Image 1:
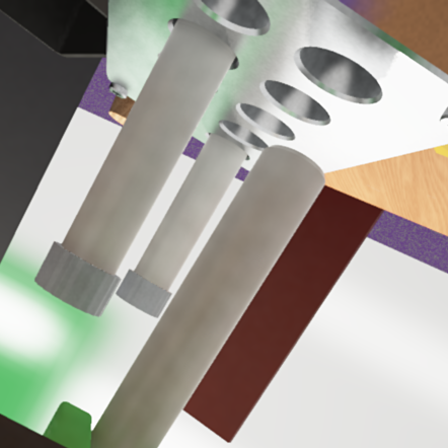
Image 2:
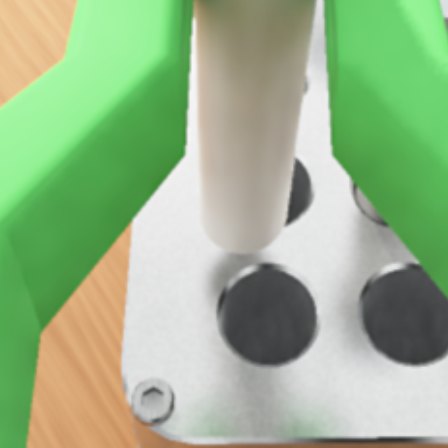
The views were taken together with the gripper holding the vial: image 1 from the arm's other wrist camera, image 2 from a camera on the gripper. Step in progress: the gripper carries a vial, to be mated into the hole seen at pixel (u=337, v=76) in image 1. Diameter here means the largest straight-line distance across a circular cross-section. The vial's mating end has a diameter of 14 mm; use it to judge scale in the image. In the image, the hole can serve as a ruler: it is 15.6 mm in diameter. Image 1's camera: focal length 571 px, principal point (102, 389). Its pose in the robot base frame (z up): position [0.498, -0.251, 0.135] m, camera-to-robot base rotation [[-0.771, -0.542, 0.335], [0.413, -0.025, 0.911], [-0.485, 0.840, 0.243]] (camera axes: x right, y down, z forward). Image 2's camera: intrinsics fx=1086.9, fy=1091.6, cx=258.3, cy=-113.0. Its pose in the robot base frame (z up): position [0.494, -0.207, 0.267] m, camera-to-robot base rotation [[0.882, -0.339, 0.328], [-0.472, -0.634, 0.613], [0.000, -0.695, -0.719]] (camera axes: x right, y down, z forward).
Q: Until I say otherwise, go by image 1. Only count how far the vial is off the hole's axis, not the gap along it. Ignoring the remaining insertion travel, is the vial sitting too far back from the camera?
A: Yes.
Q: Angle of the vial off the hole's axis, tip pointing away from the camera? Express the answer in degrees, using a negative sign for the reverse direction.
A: 6
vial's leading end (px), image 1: (295, 163)
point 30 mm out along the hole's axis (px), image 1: (242, 233)
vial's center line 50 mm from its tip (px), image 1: (162, 378)
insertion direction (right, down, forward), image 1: [0.49, -0.84, -0.24]
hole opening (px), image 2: (269, 313)
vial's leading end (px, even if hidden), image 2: (242, 212)
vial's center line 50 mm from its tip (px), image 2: (251, 56)
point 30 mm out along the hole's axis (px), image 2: (270, 225)
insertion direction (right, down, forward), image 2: [0.00, 0.70, 0.72]
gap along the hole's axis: 12.5 mm
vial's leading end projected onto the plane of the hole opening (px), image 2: (243, 248)
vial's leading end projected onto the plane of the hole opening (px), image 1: (332, 103)
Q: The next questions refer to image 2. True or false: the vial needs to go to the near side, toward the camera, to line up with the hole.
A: True
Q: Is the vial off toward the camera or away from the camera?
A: away from the camera
